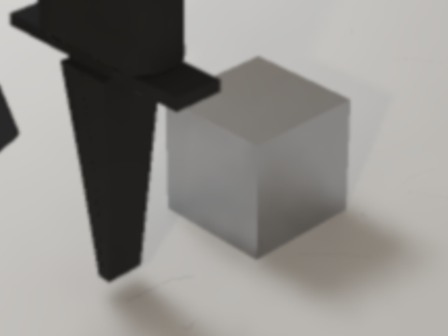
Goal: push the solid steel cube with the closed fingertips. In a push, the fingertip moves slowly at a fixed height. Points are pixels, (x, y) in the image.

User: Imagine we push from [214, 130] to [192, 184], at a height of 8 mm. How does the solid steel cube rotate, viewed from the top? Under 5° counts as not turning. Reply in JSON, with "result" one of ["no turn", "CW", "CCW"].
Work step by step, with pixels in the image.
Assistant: In the image, it goes mostly down.
The center of mass is at [257, 154]. Projected to the push's height, it's at [257, 191].
The push's line passes left of the center of mass.
Pushing down, left of the center of mass, turns it counterclockwise.
Answer: {"result": "CCW"}
